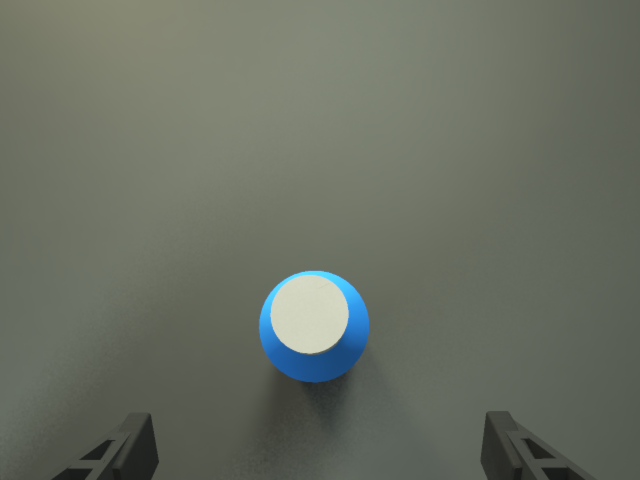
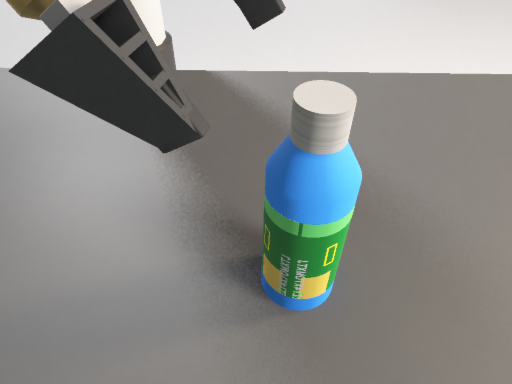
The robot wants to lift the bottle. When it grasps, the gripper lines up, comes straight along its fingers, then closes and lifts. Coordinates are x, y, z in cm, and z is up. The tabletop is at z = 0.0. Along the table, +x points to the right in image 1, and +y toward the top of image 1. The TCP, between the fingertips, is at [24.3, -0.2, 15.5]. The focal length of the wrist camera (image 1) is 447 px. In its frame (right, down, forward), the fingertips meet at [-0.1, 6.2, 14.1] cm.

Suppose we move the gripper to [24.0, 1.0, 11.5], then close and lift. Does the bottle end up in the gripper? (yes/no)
no

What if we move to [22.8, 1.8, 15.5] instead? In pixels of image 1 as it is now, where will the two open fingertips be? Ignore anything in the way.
[117, 372] and [431, 370]

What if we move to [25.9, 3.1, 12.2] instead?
[233, 339] and [487, 337]

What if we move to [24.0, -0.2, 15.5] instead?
[145, 437] and [472, 436]

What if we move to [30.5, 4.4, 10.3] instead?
[345, 312] and [574, 310]

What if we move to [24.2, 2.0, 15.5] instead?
[160, 367] and [473, 364]

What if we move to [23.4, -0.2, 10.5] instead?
[179, 420] and [422, 419]
